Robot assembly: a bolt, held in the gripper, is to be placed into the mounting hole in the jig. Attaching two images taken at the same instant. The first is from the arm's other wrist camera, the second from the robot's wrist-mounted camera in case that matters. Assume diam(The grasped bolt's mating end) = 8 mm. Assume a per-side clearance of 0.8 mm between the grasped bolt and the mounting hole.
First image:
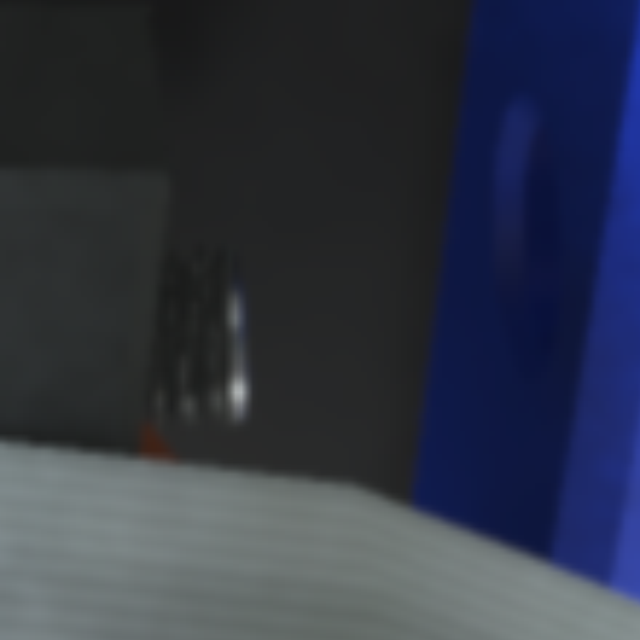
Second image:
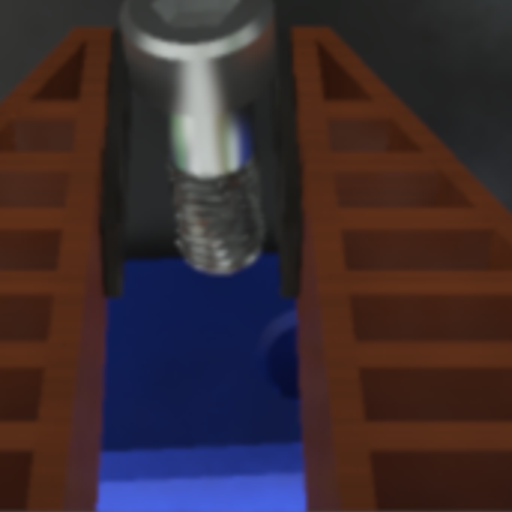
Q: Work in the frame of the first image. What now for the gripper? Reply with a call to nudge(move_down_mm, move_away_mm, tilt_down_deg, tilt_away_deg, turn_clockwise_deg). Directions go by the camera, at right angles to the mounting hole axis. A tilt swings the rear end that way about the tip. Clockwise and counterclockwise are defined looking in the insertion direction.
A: nudge(-3.5, -9.1, -1, -3, 0)
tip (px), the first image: x=237, y=334
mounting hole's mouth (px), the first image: x=525, y=239
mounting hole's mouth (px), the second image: x=318, y=354
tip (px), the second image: x=222, y=243
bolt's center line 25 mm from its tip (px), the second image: x=198, y=27
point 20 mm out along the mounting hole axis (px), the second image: x=320, y=205
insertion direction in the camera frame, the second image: [0.04, 0.75, 0.66]
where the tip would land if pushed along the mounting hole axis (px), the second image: x=225, y=317
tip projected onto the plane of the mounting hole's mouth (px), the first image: x=479, y=325
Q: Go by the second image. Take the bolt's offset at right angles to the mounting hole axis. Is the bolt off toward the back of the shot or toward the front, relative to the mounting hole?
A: Toward the back
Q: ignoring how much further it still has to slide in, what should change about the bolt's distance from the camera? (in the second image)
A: make it closer
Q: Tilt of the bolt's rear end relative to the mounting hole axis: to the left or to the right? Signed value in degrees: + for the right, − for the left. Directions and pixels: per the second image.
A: -3
